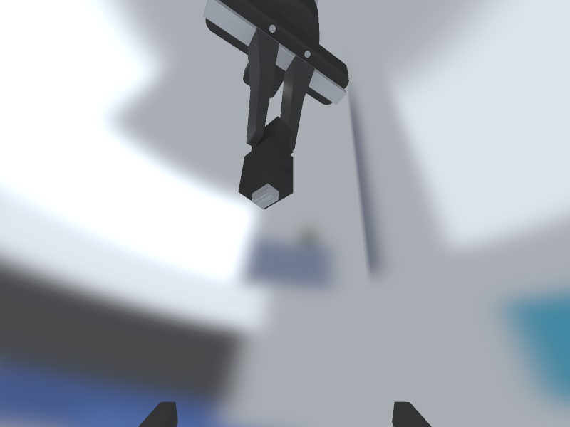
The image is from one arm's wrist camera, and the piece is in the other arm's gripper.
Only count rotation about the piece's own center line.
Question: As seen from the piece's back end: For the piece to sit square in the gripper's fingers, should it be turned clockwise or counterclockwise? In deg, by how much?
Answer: 16° clockwise
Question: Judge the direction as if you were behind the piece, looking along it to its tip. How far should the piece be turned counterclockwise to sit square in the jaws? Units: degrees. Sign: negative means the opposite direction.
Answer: -16
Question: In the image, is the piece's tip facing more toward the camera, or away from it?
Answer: toward
